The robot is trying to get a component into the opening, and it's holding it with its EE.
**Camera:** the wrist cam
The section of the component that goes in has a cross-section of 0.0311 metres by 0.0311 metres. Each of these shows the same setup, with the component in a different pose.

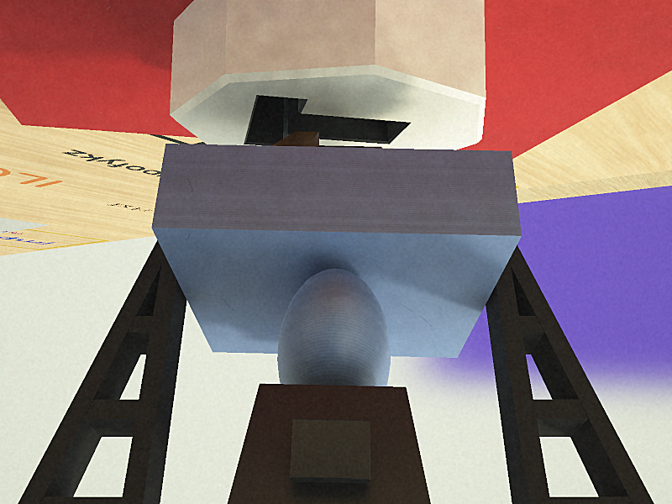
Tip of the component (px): x=339, y=157
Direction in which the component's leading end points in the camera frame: [0.02, -0.89, 0.46]

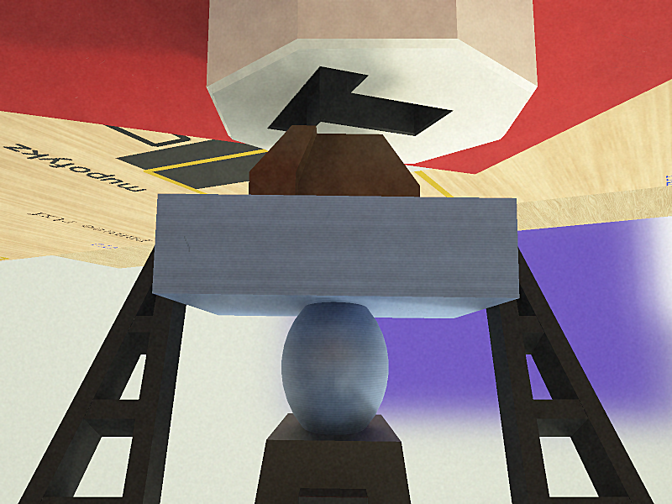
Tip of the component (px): x=338, y=140
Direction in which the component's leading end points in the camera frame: [0.01, -0.99, 0.15]

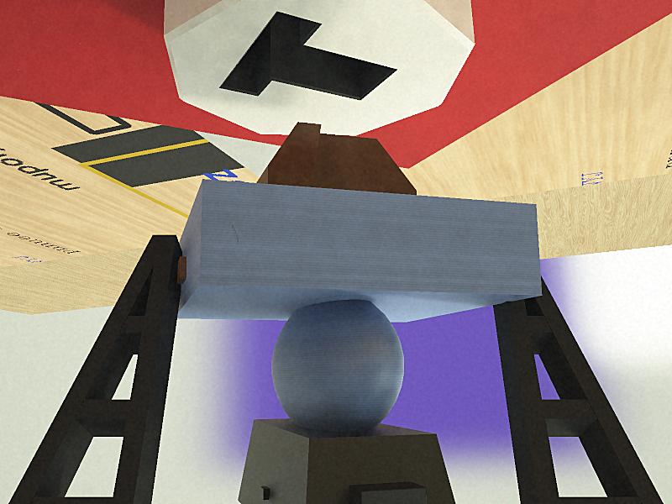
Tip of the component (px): x=329, y=141
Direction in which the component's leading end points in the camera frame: [-0.01, -0.98, 0.18]

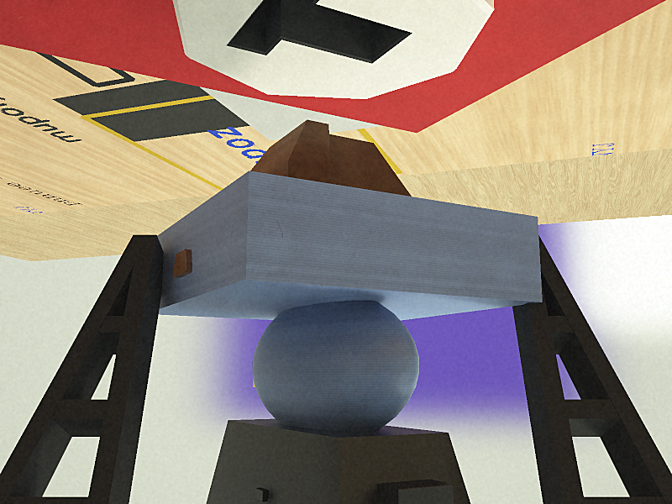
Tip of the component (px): x=326, y=141
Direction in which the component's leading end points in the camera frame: [0.00, -0.98, 0.18]

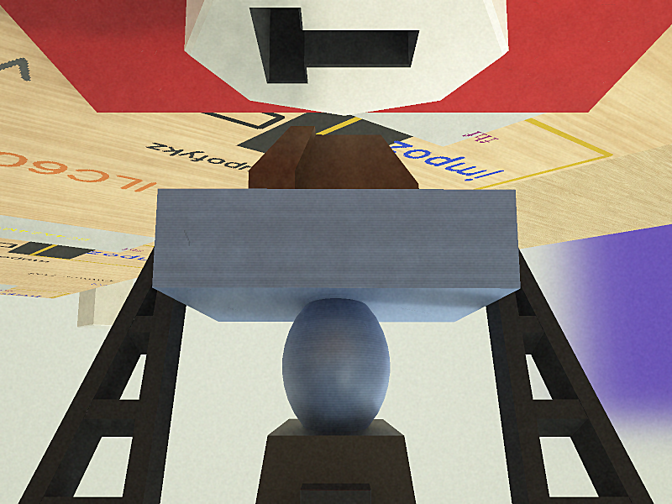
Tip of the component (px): x=336, y=142
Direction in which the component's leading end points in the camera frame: [0.00, -0.98, 0.19]

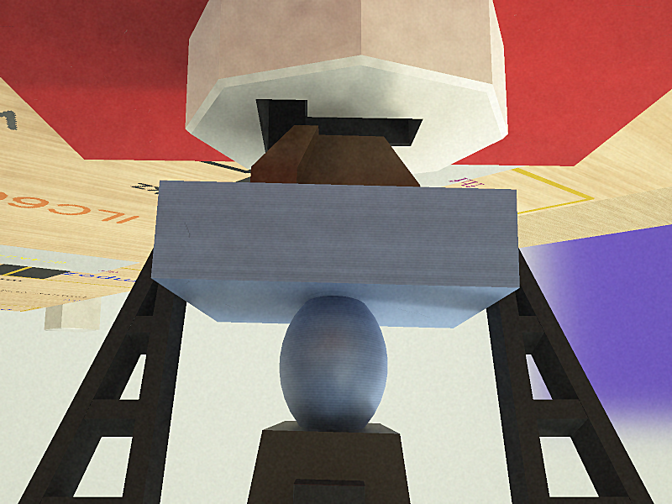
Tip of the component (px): x=339, y=143
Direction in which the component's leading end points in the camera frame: [0.03, -0.98, 0.22]

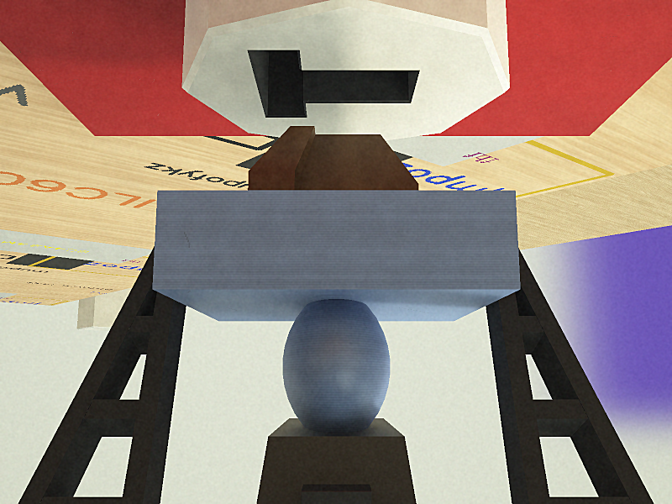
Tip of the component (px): x=336, y=141
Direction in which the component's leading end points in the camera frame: [0.00, -0.98, 0.18]

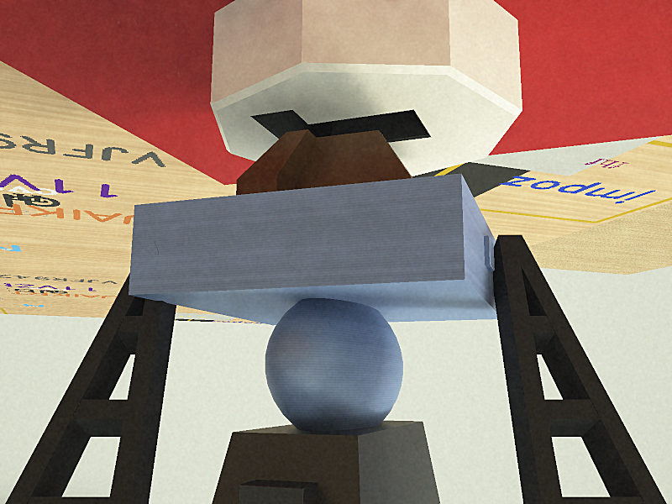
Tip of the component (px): x=342, y=142
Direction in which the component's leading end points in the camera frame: [0.00, -0.98, 0.20]
